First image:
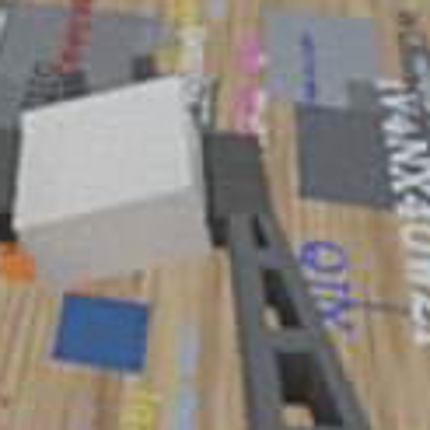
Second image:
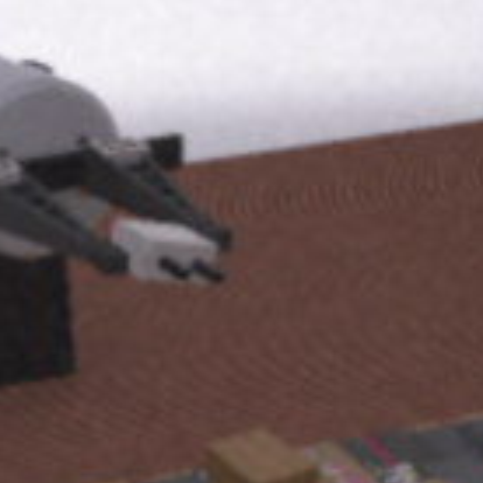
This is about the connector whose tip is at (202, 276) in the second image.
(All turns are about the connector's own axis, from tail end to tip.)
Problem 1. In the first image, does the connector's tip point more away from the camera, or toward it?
away
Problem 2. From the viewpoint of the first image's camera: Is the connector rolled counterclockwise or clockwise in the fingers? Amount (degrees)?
counterclockwise, 17 deg
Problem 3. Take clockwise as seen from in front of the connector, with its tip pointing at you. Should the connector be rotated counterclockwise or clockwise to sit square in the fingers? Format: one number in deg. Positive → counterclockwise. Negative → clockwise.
17
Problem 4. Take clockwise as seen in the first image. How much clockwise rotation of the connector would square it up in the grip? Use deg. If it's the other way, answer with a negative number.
17
